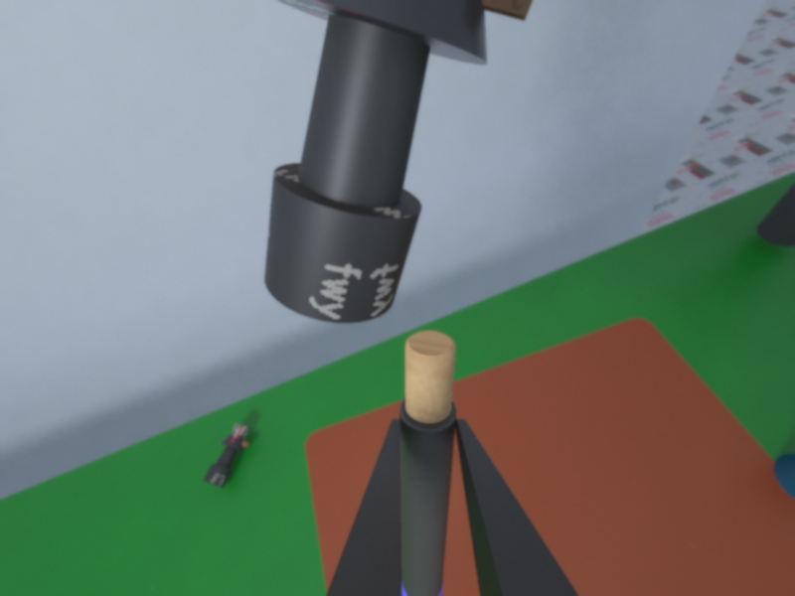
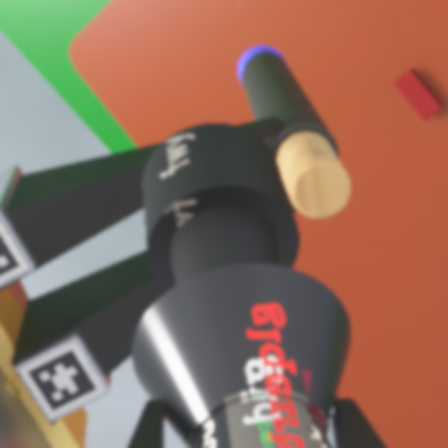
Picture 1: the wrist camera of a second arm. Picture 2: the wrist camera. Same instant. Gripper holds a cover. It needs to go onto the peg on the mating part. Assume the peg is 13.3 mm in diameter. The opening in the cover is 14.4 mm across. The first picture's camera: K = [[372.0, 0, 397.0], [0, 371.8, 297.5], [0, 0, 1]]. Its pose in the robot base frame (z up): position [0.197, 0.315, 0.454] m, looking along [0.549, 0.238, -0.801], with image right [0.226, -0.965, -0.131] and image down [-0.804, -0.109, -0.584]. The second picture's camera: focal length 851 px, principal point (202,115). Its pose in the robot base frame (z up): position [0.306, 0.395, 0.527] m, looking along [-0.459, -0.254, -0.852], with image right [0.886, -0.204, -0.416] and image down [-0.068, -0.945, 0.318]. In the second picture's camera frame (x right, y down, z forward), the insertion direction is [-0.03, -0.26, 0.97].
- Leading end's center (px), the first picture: (331,285)
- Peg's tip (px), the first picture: (430,342)
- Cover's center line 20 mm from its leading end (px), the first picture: (351,184)
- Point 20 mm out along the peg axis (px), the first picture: (432,273)
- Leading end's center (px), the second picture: (211,181)
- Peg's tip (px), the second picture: (320,190)
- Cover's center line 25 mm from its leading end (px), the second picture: (228,271)
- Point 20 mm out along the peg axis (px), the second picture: (337,226)
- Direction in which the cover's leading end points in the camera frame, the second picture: [-0.10, -0.50, 0.86]
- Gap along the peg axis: 25.3 mm
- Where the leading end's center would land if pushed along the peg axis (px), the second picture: (206,141)
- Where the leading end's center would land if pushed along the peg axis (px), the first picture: (342,385)
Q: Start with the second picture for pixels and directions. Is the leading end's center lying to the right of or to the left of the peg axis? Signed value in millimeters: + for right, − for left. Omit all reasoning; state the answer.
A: -19.8
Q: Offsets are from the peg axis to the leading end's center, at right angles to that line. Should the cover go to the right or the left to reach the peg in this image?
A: The right
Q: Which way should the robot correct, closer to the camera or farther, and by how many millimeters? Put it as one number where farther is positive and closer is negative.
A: +18.2 mm
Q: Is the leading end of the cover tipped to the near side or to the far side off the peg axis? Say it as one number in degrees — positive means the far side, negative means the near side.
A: -15.7
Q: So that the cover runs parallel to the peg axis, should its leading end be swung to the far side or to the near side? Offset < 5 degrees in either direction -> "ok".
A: Far side
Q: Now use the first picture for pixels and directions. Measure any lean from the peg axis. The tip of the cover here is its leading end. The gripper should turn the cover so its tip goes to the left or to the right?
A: So the tip goes to the right.
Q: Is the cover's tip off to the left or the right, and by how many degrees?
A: The left, 15.2°
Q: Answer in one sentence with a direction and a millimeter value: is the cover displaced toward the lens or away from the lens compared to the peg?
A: It is displaced 15.9 mm toward the lens.
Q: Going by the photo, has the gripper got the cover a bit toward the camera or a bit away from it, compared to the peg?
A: A bit toward the camera, 15.9 mm.
